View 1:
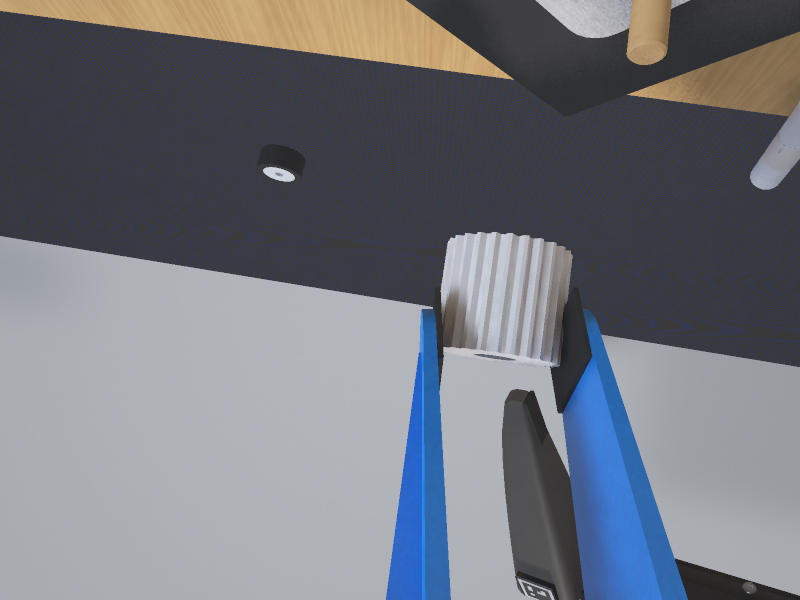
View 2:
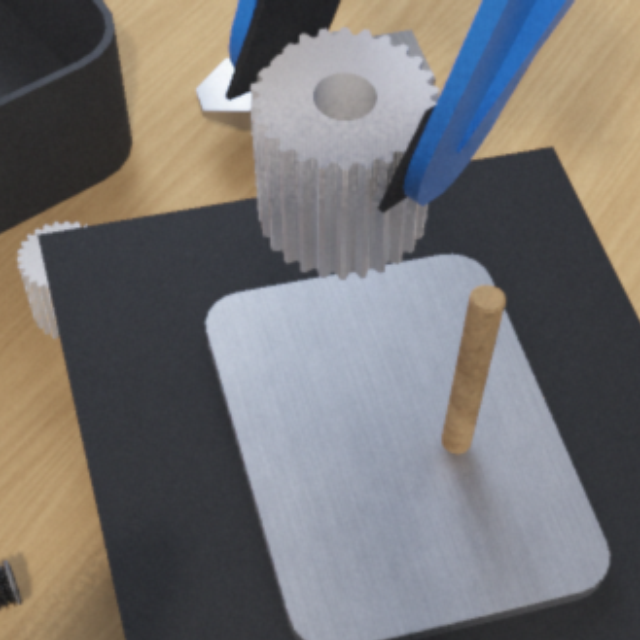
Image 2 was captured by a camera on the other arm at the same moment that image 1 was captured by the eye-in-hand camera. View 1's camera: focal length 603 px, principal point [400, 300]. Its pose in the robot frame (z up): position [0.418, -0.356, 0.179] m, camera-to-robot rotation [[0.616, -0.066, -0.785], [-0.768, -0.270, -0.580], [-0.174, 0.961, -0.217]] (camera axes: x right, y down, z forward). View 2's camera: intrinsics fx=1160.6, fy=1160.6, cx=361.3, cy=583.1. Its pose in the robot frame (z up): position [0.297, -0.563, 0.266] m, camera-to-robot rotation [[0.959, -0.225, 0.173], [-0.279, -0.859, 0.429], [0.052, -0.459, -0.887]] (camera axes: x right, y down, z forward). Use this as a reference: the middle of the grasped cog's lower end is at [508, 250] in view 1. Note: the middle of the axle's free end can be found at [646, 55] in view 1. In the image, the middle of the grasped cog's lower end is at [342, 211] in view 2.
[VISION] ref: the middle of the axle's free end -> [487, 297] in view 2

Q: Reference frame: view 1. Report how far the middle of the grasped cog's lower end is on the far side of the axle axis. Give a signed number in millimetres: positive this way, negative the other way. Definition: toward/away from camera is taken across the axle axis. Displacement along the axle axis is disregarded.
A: +20.9
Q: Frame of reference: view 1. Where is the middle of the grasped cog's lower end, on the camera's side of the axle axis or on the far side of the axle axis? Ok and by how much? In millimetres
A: 20.9 mm to the far side
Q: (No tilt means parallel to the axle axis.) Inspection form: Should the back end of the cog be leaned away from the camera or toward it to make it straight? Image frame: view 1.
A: The back end should be leaned 4° toward the camera.
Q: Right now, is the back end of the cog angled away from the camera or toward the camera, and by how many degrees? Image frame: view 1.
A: Away from the camera, 4 degrees
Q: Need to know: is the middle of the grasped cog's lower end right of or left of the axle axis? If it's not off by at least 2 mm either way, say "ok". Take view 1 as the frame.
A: left
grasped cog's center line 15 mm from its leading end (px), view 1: [499, 323]
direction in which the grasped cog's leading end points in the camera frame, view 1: [0.15, -0.98, 0.15]
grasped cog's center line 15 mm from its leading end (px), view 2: [344, 135]
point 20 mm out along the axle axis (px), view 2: [506, 213]
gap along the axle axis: 30.4 mm
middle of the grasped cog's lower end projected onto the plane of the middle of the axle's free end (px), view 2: [336, 343]
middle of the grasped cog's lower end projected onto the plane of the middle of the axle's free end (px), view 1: [528, 115]
